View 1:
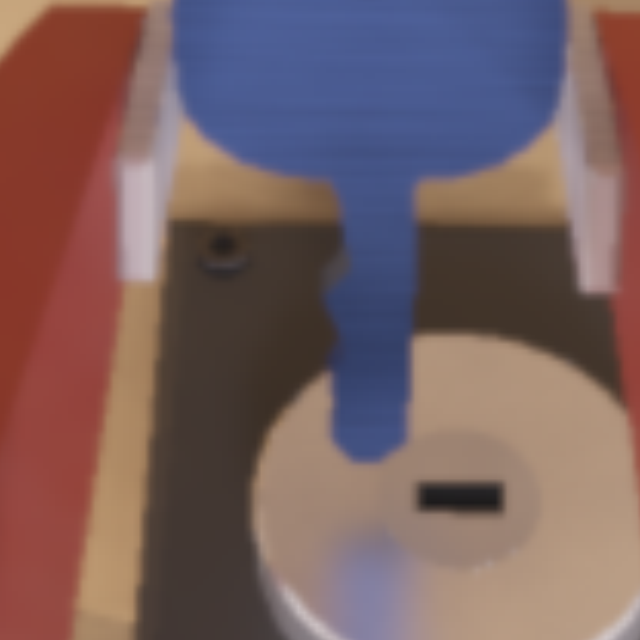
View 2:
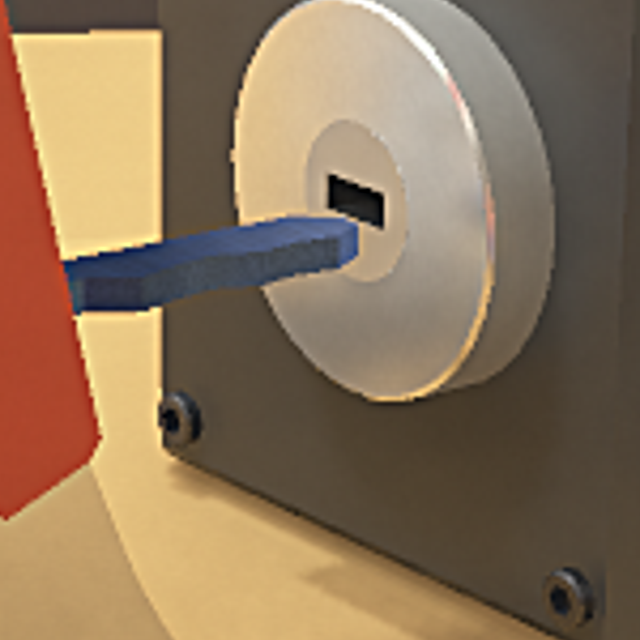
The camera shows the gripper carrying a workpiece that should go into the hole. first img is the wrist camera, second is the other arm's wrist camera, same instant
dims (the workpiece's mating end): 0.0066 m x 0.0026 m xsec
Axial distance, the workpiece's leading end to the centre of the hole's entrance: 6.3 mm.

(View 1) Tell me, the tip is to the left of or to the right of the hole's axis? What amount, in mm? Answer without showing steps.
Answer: Left, 7.2 mm
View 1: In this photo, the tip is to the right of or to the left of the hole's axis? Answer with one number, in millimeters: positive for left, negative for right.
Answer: +7.2
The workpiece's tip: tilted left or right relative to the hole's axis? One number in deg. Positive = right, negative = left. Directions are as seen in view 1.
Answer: -1
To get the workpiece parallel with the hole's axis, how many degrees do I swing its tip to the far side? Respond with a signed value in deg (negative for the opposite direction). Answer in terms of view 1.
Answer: +1
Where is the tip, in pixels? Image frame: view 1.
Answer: (365, 448)
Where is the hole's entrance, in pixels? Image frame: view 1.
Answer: (459, 497)
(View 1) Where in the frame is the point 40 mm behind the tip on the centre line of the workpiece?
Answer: (368, 93)
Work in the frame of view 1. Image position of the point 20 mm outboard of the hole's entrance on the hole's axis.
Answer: (465, 343)
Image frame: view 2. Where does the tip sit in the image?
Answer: (349, 236)
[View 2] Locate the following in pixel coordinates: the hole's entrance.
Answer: (355, 201)
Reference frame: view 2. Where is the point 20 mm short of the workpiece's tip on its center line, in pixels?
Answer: (118, 283)
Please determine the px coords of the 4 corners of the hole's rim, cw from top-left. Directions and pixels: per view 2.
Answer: (327, 172), (384, 193), (383, 230), (327, 208)
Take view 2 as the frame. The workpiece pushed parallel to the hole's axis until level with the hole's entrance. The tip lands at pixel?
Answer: (415, 224)
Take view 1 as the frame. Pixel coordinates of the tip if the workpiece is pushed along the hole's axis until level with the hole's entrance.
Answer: (365, 495)
